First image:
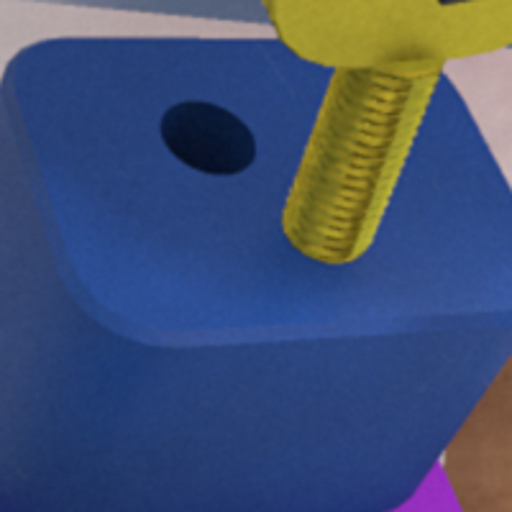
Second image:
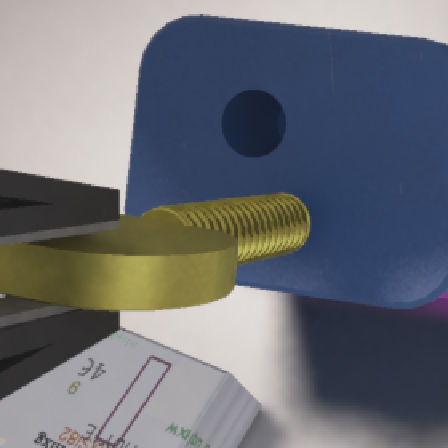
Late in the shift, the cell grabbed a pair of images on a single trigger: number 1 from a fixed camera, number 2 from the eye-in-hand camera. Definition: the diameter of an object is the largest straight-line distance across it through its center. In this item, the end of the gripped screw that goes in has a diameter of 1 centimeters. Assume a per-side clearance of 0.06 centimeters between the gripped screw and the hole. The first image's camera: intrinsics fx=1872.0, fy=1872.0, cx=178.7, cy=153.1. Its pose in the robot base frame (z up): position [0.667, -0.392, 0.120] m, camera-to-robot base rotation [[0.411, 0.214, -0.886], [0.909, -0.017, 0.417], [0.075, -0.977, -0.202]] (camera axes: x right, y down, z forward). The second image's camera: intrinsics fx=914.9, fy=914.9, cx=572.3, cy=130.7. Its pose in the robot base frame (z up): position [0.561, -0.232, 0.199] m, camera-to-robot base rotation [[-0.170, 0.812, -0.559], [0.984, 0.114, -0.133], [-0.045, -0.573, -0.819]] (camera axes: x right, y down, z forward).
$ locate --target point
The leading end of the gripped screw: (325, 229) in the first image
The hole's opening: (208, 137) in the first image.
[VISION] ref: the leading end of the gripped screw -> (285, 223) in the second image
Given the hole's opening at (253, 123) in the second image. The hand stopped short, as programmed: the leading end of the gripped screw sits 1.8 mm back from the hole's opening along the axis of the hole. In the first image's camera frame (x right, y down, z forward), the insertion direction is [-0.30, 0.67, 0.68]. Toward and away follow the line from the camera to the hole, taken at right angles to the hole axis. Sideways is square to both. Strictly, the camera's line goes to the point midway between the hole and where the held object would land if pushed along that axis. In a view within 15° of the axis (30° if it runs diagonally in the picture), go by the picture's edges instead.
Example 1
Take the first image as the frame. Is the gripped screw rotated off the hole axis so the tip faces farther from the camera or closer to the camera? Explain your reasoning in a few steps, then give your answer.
If it were straight, the gripped screw would be seen about 47° from end-on
It's seen about 42° from end-on
Its back end leans 47 - 42 = 5° closer to the camera, so its tip points farther from the camera
So: farther
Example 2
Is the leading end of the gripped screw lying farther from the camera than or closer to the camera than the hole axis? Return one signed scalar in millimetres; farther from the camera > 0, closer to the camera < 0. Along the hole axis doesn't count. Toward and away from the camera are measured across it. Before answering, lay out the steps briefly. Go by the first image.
The first image: tip at (325, 229), hole at (208, 137)
The second image: tip at (285, 223), hole at (253, 123)
Let g be the gap along the axis, d the offset away from the first image's camera, and s the offset to the right in the first image
s ≈ 15.7 mm
In the first image it looks -3.8 mm out along the axis: 0.75 g + 0.67 d - 0.03 s = -3.8
In the second image it looks -5.0 mm out along the axis: 0.45 g - 0.62 d - 0.64 s = -5.0
Solving: g = 1.7 mm, d = -6.9 mm
So: -6.9
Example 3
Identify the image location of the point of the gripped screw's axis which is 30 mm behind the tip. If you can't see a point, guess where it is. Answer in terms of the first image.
(403, 30)
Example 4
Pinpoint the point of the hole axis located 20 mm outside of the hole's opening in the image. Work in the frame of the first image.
(268, 5)
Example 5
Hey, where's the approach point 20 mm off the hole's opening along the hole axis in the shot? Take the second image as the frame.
(185, 122)
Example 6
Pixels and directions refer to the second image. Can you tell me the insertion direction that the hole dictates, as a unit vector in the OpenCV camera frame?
[0.13, 0.00, 0.99]
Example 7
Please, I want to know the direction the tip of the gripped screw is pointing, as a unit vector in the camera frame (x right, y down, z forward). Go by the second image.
[0.26, 0.00, 0.97]
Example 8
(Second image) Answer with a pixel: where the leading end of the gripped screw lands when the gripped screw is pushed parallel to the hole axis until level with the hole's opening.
(290, 221)
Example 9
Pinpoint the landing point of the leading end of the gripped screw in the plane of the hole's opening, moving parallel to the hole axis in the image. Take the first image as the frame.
(319, 241)
